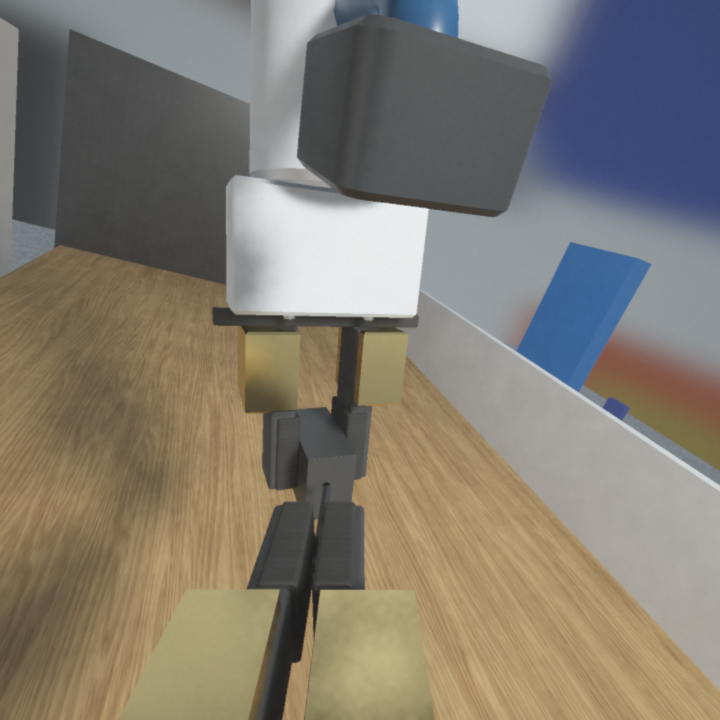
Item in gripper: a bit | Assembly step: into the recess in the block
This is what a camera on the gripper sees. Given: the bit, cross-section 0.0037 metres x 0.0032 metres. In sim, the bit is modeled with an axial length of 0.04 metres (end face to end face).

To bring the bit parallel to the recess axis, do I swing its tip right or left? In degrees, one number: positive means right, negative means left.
-18

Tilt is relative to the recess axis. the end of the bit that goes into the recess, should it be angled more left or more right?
left

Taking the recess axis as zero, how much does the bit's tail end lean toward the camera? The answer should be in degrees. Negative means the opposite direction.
13

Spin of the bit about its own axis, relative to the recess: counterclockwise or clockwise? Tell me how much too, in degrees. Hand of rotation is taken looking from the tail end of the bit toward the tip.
Hard to tell from this view: probably between 15° clockwise and 19° counterclockwise. A closer look or another angle would help.

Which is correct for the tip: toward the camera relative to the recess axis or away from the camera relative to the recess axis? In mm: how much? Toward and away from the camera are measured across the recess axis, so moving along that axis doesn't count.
Toward, 7 mm

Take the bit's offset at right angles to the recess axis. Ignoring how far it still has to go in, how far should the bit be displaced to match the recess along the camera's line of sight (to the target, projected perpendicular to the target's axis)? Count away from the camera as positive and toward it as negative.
+7 mm
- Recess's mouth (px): (325, 485)
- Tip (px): (327, 488)
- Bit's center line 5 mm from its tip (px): (326, 495)
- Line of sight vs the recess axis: 40°
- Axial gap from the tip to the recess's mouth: 10 mm
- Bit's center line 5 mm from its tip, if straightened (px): (331, 496)
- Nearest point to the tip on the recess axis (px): (332, 500)
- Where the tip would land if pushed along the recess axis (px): (320, 474)
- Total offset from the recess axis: 7 mm
